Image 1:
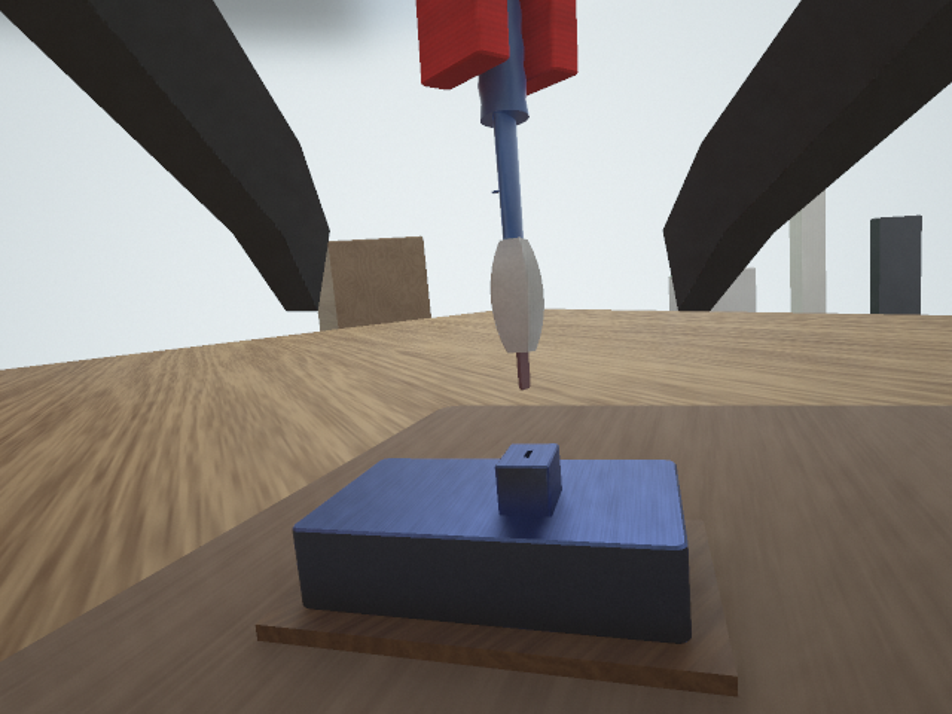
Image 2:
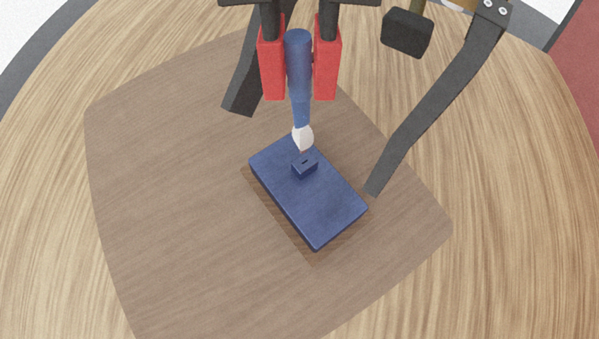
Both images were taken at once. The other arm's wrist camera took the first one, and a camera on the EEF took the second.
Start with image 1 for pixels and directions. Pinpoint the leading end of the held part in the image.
(524, 389)
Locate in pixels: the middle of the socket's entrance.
(528, 454)
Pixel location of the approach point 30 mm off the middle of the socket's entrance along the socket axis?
(517, 321)
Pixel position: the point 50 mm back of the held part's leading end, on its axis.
(507, 162)
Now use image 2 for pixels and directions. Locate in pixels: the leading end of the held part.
(303, 152)
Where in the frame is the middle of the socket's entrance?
(304, 161)
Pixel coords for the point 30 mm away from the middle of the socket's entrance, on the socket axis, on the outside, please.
(306, 138)
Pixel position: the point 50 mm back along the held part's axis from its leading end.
(301, 105)
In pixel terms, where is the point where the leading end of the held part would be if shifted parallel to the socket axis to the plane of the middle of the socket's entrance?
(303, 162)
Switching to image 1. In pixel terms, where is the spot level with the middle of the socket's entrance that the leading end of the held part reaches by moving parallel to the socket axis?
(529, 451)
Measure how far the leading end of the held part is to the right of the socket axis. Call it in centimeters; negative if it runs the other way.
+0.04
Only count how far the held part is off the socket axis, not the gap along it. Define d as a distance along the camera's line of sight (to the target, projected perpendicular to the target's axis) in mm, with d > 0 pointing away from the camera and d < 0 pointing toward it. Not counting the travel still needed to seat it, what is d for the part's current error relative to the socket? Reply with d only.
1.5
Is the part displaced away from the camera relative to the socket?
Yes
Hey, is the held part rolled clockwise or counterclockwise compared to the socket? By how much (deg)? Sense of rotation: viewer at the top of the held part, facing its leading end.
Unclear from this view: probably between 17° clockwise and 12° counterclockwise. A closer look or another angle would help.
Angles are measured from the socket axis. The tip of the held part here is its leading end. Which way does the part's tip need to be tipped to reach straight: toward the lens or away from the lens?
Away from the lens, by 5°.
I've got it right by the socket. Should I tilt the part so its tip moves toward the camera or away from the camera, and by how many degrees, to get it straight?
Tip away from the camera, 5°
